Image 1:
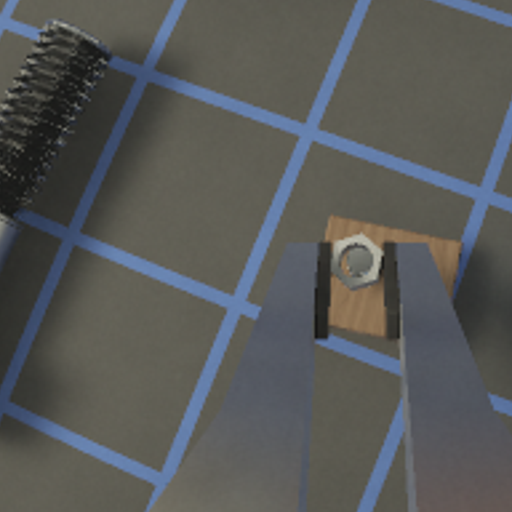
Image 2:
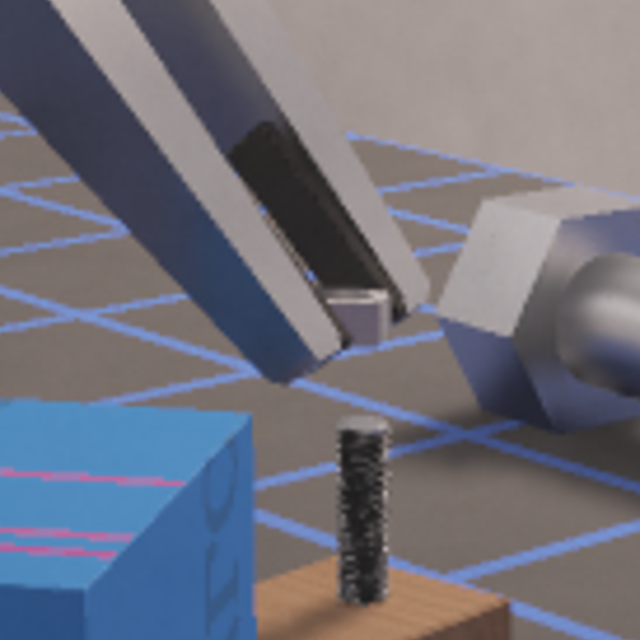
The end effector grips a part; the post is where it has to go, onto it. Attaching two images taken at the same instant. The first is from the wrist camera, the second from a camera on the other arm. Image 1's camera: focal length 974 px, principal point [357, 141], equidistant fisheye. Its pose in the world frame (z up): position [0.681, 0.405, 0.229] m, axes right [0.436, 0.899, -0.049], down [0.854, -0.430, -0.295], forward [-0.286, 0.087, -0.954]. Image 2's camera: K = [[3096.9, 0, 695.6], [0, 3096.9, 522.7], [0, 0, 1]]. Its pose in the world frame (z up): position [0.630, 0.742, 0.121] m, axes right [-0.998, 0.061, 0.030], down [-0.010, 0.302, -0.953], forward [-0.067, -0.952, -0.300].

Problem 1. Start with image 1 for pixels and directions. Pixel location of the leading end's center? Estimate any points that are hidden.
[358, 265]
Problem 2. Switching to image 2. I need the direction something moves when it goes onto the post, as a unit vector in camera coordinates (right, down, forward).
[-0.03, 0.95, 0.30]
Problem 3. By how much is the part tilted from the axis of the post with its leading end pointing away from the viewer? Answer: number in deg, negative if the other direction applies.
-3
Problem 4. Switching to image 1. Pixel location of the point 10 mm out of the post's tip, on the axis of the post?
[358, 250]
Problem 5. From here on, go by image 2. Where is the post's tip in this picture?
[362, 422]
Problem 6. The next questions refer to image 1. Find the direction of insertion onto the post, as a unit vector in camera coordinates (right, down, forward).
[0.05, 0.29, 0.95]
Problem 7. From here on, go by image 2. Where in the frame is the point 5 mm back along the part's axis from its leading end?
[341, 295]
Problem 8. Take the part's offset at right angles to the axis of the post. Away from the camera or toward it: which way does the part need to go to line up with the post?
toward
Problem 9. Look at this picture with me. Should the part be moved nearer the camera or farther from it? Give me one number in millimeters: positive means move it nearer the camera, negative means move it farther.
+1.3 mm
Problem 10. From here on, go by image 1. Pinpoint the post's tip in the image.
[360, 259]
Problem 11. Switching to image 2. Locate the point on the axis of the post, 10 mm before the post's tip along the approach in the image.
[362, 334]
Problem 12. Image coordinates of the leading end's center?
[340, 340]
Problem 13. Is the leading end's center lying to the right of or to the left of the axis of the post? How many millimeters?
Left, 2.4 mm
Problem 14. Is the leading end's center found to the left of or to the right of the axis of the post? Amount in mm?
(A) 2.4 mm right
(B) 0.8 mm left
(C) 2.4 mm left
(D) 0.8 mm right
C
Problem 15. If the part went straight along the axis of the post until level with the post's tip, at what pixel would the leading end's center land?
[340, 419]
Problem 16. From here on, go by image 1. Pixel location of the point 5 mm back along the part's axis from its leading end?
[355, 260]
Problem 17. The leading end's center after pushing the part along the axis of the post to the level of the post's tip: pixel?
[360, 272]
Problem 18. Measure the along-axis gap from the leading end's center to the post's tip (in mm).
8.9 mm
